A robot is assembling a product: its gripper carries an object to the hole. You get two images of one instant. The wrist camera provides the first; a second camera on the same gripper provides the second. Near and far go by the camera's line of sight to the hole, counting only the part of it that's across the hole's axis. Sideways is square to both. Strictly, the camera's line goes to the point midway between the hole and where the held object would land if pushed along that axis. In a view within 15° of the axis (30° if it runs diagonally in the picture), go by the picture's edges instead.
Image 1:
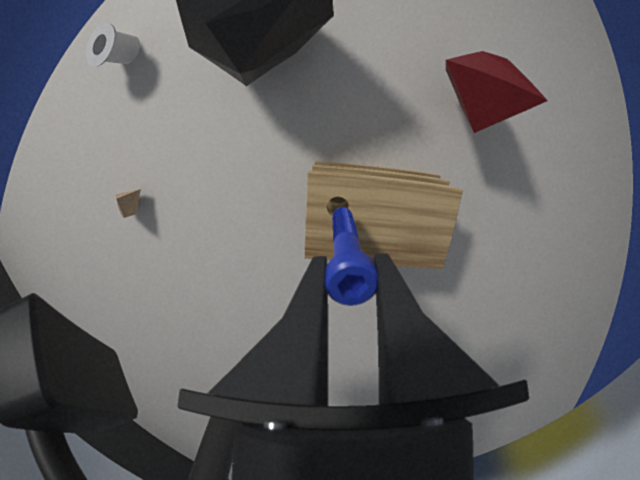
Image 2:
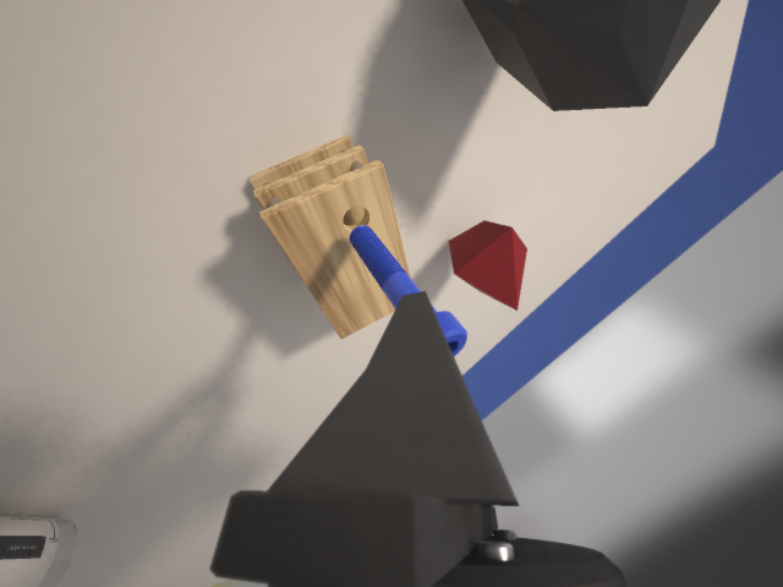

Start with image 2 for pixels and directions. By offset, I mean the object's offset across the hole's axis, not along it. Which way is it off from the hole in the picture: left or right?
Left
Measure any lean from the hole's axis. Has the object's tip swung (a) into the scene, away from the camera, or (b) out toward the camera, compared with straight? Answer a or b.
b
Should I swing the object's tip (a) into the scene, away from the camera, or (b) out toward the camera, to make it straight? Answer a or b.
a
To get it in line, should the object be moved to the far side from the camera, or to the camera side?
To the camera side, 2 mm.
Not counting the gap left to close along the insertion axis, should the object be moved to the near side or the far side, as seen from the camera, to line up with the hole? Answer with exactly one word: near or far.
near
